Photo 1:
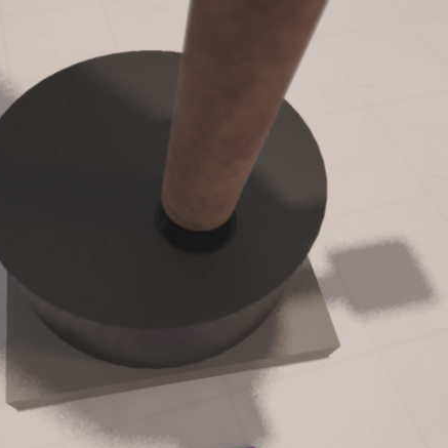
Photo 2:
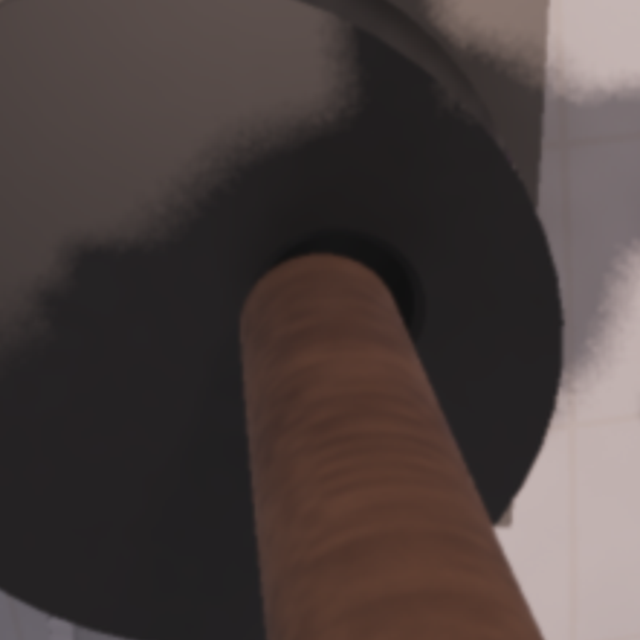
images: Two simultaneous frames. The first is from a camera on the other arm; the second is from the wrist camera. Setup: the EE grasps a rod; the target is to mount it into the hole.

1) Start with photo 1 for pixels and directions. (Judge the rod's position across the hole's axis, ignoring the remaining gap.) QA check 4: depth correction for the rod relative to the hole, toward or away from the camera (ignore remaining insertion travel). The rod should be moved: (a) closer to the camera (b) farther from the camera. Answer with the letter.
a
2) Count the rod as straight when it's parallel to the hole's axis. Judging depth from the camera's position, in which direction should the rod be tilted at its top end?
Away from the camera's position
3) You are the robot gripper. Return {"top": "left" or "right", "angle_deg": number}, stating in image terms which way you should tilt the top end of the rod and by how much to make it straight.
{"top": "left", "angle_deg": 5}
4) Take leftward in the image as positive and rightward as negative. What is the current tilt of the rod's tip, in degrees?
5°
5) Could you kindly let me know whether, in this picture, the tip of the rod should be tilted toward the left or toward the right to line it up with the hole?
The tip should be tilted toward the right.
